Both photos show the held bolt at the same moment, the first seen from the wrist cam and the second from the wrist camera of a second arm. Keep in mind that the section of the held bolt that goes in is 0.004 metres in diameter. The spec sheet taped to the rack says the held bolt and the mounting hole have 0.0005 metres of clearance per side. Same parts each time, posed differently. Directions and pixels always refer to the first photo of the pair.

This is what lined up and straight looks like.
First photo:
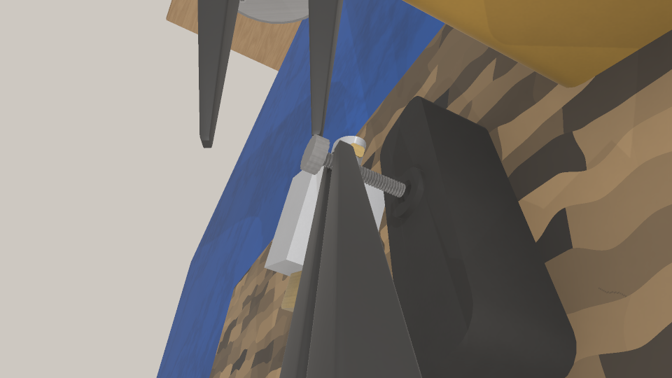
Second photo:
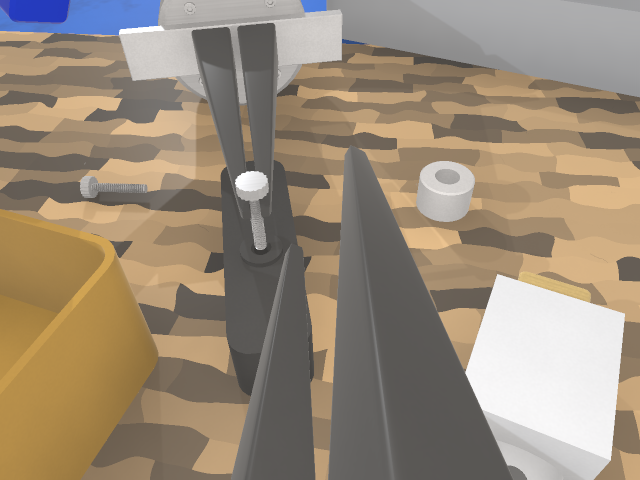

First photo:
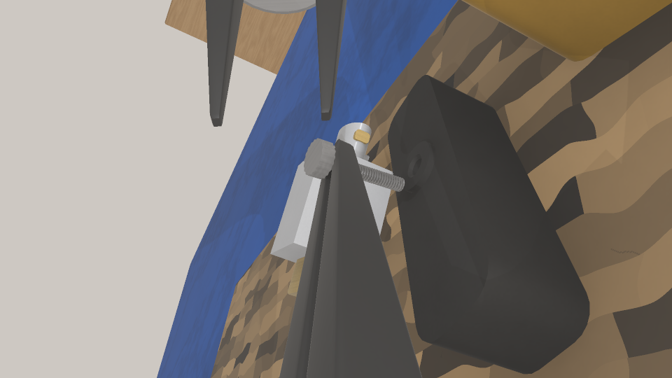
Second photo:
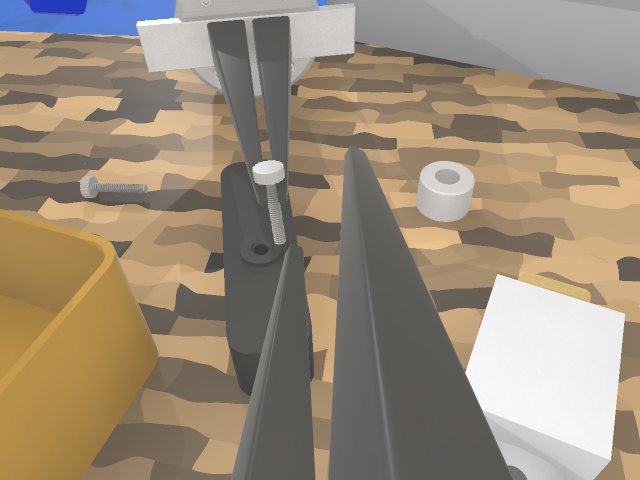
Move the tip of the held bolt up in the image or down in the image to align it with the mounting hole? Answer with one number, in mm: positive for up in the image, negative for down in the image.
6.2
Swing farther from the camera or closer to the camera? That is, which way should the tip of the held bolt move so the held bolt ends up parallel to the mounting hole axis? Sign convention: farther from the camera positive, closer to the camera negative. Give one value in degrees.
-12
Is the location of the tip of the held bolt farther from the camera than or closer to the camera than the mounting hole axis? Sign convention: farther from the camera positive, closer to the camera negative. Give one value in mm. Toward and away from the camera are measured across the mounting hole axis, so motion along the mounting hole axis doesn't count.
2.2
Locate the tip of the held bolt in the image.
(400, 184)
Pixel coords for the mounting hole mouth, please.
(414, 165)
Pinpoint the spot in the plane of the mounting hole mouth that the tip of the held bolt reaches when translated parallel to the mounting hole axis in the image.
(402, 185)
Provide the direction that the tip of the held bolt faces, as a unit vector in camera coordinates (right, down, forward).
[0.85, 0.25, 0.46]
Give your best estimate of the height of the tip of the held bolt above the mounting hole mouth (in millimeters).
0.5 mm

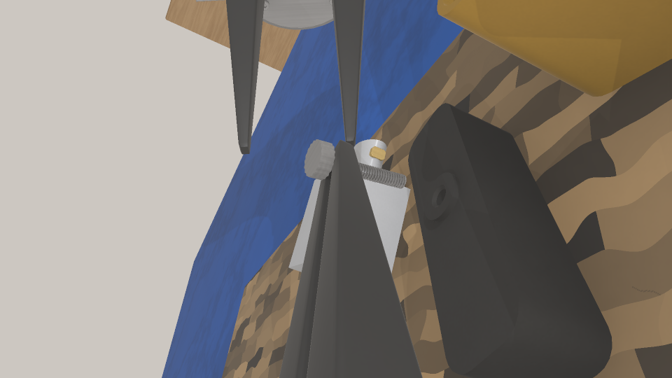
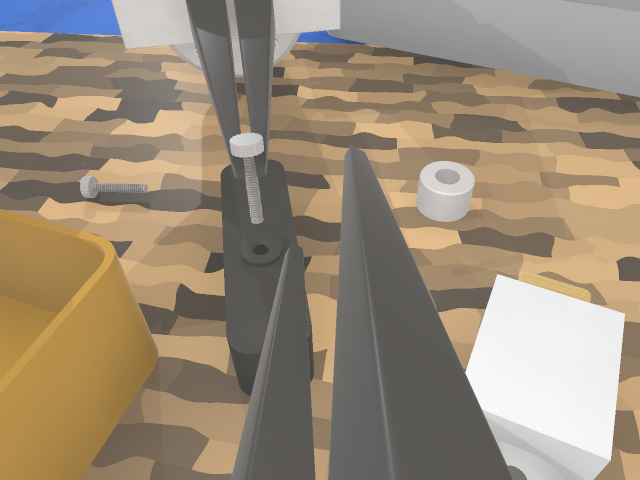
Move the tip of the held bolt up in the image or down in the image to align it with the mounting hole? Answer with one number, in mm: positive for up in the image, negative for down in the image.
0.2
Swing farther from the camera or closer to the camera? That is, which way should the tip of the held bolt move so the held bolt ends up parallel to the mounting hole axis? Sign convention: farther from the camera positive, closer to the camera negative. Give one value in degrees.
-11
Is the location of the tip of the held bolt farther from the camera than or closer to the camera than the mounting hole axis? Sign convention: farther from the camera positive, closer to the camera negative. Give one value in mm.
-0.3
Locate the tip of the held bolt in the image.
(402, 181)
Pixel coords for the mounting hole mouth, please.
(438, 196)
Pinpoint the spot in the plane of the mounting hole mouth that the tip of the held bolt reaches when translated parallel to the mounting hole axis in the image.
(438, 196)
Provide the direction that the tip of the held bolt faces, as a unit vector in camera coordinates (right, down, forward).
[0.87, 0.21, 0.44]
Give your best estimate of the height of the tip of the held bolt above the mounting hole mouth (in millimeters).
11.8 mm
